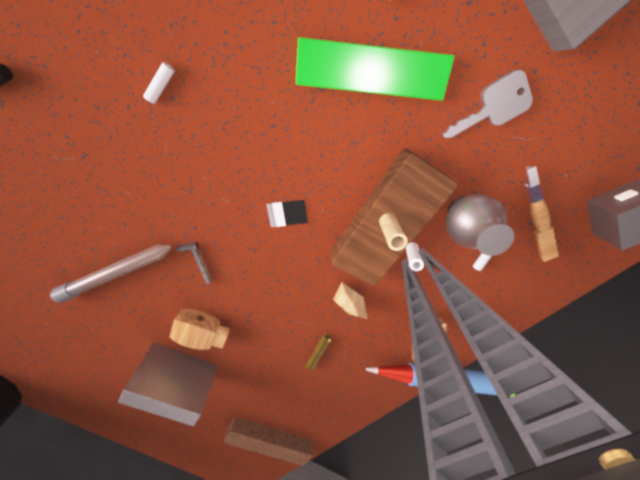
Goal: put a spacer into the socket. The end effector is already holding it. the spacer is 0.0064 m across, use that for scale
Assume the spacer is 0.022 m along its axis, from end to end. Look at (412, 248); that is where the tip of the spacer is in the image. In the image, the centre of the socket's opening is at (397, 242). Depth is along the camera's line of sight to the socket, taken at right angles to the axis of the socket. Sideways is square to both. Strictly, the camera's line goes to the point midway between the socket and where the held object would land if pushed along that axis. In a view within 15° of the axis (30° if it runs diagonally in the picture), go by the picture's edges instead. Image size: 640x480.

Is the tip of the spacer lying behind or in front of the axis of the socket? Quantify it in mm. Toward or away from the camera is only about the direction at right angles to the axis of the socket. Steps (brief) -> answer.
Tip at (412, 248), socket at (397, 242)
Gap along the axis ≈ 1.3 mm
Pushed straight in, it lands at (411, 246)
Its miss has a component of 10.1 px away from the viewer
Scale that way ≈ 1.58 px/mm
Offset = 10.1 / 1.58 = 6.4 mm
Answer: 6.4 mm behind

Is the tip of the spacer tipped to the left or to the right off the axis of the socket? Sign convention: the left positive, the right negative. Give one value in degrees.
-5

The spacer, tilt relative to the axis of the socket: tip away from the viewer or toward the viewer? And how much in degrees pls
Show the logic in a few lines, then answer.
If it were straight, the spacer would be seen about 33° from end-on
It's seen about 23° from end-on
Its rear end leans 33 - 23 = 10° toward the viewer, so its tip points away from the viewer
Answer: 10° away

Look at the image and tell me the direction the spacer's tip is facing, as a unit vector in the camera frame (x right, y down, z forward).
[0.18, -0.35, 0.92]
